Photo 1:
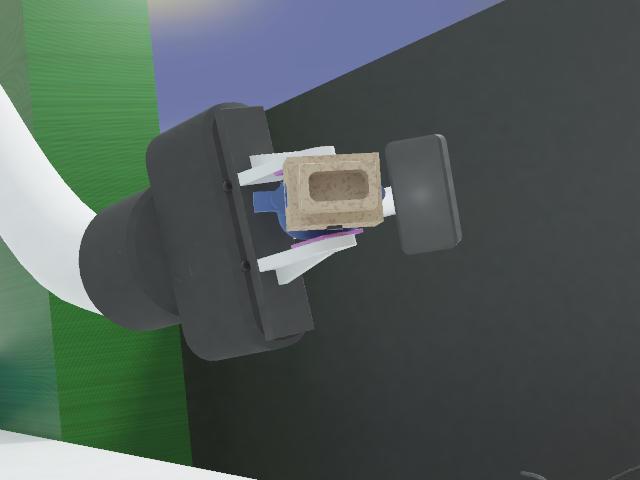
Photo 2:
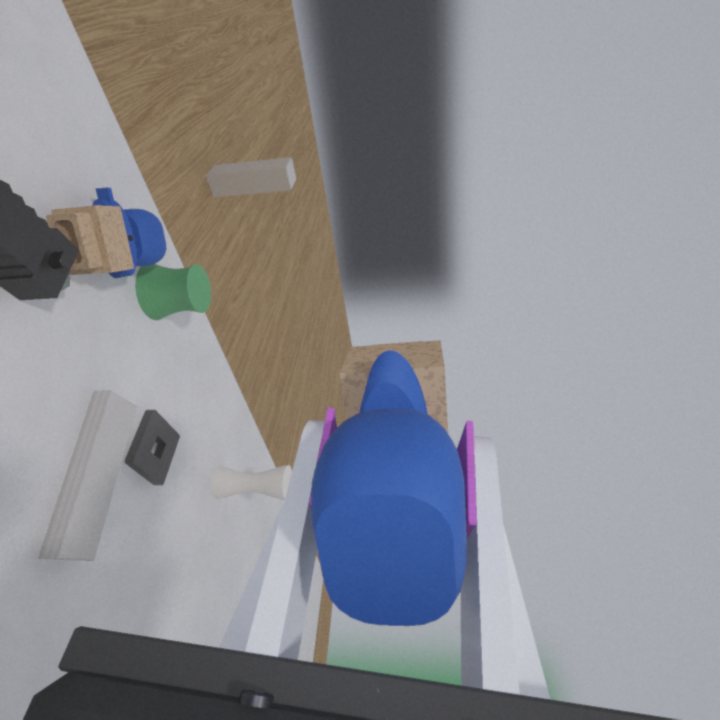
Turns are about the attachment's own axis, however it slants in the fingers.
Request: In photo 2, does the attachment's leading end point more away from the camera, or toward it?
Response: away
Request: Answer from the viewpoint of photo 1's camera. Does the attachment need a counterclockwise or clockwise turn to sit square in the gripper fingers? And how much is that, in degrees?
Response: counterclockwise, 9 degrees
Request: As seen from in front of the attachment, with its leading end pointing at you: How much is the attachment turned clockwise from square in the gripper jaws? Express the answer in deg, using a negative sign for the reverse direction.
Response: 9
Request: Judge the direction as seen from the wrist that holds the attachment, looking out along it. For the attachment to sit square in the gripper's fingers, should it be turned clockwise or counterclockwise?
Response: clockwise
